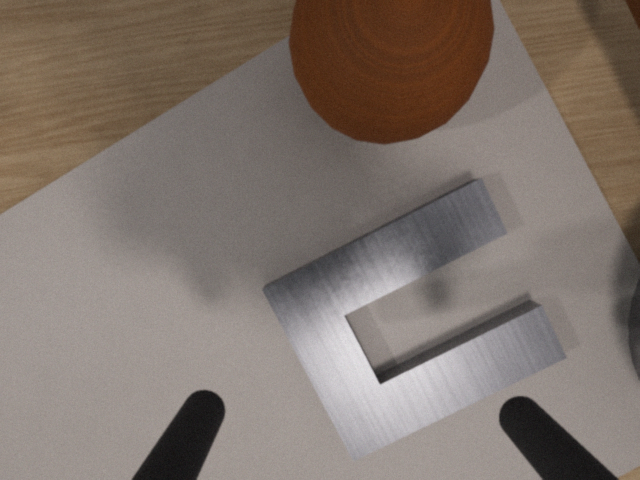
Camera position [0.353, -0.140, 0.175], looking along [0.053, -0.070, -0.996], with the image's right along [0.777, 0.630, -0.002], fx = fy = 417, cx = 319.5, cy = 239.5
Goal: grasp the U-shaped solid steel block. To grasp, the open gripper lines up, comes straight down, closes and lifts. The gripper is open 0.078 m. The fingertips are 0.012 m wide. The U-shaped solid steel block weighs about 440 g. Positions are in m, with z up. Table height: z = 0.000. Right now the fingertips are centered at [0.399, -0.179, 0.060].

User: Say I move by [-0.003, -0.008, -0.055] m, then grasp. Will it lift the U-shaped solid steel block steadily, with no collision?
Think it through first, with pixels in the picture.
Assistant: Open fingertips: [238, 353] and [424, 356]
Their height above the table: 0.005 m
Way in: a finger hits the U-shaped solid steel block at [437, 372].
Answer: No

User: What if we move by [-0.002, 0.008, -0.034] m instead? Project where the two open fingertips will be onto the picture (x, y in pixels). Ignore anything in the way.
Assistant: [257, 343] and [469, 347]

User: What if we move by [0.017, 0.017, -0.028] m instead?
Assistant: [313, 363] and [533, 367]

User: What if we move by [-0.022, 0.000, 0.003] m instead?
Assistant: [160, 366] and [441, 371]
